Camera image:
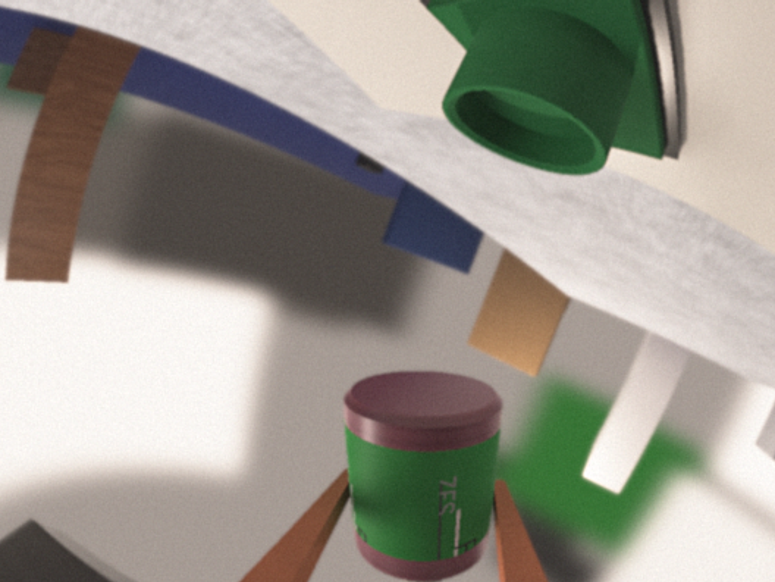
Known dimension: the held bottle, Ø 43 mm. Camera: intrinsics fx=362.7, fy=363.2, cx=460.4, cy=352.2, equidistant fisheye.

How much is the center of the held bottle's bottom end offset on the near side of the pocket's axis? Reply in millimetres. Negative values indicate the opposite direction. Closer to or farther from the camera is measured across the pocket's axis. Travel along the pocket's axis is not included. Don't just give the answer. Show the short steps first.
Leading end at x=423, y=389, pocket at x=522, y=135
Gap along the axis ≈ 83.5 mm
Pushed straight in, it lands at x=534, y=104
Its miss has a component of 33.5 px to the near side
Scale that way ≈ 1.38 px/mm
Offset = 33.5 / 1.38 = 24.3 mm
=> 24.3
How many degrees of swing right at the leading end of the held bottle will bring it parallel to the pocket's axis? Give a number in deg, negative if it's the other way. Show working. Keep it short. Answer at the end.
Leading end at x=423, y=389
50 mm back along its center line: x=421, y=534
If it were straight, that would be at x=375, y=523
The difference has a component of 47.3 px right
At about 3.08 px/mm, that's 47.3 / 3.08 = 15.4 mm
Its rear end leans asin(15.4 / 50) = 18° that way, so its leading end points left
=> 18
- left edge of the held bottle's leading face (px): x=354, y=384
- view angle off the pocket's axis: 66°
